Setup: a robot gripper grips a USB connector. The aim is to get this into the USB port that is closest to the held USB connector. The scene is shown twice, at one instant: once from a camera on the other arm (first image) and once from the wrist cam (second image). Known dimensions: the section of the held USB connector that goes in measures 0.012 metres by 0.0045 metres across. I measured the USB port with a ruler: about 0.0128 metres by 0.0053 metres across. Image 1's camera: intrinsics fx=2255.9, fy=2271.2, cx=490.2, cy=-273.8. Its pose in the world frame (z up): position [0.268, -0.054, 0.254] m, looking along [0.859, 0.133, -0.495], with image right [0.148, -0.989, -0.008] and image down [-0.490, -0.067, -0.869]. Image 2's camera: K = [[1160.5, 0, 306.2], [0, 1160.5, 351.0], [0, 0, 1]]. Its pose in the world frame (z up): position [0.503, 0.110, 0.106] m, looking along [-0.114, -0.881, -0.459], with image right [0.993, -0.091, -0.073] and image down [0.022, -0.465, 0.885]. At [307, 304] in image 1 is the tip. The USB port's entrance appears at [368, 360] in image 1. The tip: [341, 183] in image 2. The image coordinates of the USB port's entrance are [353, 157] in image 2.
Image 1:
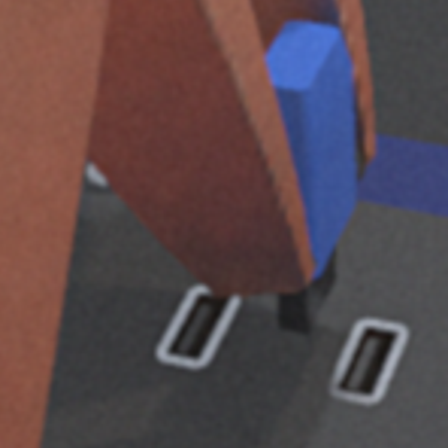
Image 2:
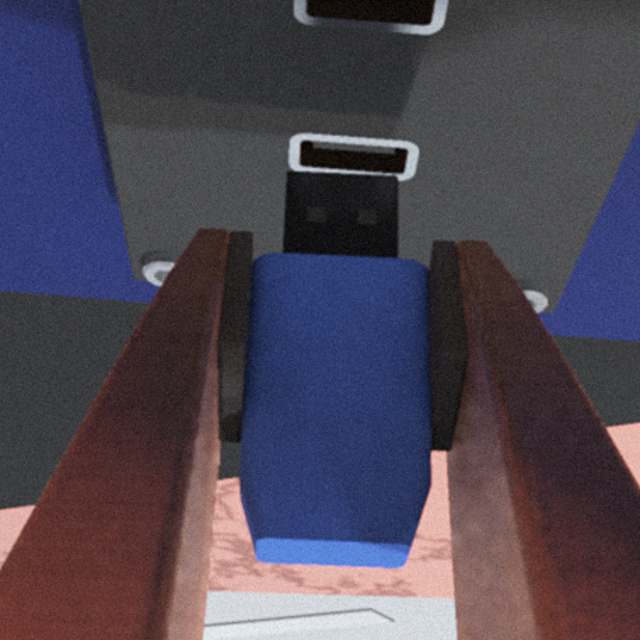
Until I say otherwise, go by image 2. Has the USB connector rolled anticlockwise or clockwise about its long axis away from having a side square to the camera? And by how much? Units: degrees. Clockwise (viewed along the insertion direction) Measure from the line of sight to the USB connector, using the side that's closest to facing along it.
2.5° clockwise
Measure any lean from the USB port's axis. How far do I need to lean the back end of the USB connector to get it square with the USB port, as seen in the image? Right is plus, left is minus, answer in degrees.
-2.2°
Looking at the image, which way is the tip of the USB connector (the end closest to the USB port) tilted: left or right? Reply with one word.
left
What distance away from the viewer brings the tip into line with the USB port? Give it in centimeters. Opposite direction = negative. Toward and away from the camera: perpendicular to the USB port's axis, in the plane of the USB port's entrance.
+0.81
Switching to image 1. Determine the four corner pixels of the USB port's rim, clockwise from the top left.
[365, 324], [400, 331], [372, 397], [335, 390]
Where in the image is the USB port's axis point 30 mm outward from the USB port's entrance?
[360, 194]
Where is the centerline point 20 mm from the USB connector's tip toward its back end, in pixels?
[302, 188]
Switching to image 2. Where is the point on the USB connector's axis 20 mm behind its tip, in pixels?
[337, 346]
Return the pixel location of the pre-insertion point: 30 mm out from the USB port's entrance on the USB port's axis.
[337, 384]
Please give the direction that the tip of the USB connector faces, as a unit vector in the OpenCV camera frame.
[0.03, -0.89, 0.46]
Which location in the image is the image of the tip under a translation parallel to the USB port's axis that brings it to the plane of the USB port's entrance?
[346, 113]
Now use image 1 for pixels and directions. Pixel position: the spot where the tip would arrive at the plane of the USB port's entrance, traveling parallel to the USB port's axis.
[311, 356]
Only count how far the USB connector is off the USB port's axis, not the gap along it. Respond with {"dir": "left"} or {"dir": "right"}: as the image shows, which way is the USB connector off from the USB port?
{"dir": "left"}
